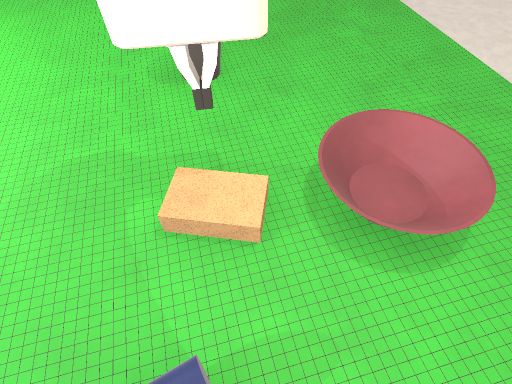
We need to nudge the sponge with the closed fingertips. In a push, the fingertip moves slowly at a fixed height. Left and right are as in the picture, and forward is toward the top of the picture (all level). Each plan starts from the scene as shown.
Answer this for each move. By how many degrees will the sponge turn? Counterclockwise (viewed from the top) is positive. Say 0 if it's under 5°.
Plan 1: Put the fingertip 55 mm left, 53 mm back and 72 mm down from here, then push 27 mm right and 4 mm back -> 0
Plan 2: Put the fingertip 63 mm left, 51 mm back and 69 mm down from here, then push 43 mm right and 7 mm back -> 0
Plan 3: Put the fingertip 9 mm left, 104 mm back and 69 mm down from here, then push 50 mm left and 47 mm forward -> -22
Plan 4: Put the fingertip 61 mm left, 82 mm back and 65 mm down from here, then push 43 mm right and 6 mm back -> 18
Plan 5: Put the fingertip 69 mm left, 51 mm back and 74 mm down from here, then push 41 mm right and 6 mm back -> 0
